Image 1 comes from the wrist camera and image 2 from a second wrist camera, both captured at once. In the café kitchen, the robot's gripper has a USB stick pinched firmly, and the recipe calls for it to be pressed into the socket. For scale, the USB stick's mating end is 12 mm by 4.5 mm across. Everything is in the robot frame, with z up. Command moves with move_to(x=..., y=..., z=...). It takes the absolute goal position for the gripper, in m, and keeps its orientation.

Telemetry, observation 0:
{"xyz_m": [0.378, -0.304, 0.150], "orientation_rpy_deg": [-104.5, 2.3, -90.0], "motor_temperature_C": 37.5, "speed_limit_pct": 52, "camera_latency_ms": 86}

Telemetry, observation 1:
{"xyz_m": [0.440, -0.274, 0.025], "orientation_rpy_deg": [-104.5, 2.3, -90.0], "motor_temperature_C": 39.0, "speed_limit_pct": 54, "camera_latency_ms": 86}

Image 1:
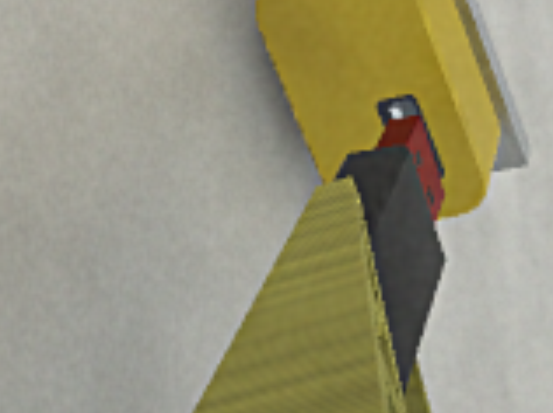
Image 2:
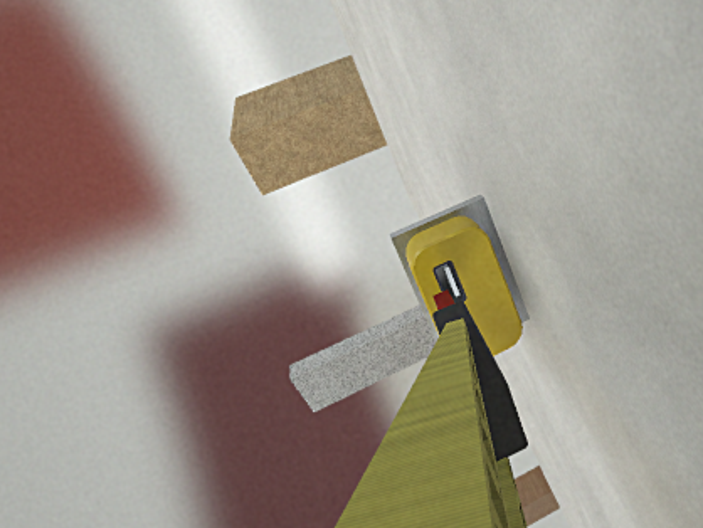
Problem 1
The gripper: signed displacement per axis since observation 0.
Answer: [0.062, 0.030, -0.125]

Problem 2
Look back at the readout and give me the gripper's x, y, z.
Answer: [0.440, -0.274, 0.025]

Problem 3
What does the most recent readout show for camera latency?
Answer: 86 ms
